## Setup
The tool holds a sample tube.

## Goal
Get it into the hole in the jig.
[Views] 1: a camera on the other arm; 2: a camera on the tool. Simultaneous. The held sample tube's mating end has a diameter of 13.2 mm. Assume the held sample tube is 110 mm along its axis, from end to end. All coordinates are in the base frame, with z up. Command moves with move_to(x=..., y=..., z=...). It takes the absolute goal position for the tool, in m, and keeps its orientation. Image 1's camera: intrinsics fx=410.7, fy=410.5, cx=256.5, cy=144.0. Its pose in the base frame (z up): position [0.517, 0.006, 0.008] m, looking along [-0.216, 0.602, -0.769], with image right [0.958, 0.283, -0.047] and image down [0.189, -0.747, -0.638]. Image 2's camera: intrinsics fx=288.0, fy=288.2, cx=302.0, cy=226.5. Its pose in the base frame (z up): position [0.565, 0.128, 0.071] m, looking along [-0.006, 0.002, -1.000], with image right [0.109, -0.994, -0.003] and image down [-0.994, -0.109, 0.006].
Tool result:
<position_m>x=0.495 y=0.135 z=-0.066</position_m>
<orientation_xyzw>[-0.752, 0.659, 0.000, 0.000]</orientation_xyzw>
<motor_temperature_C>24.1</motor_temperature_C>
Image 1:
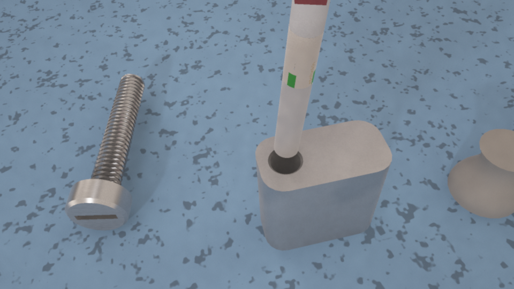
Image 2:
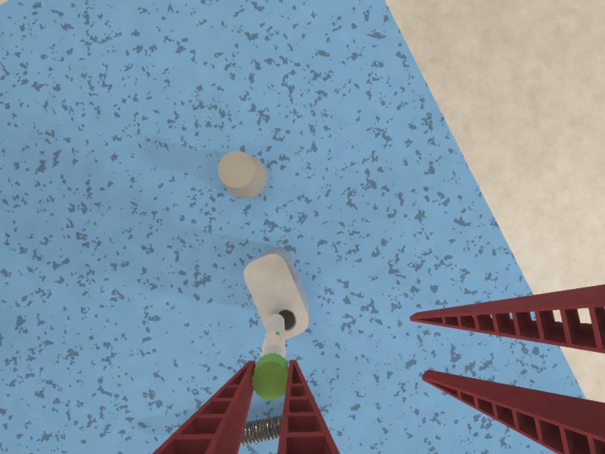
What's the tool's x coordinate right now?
0.495 m

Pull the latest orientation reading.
[-0.752, 0.659, 0.000, 0.000]

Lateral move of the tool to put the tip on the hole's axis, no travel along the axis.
move_to(x=0.497, y=0.128, z=-0.066)
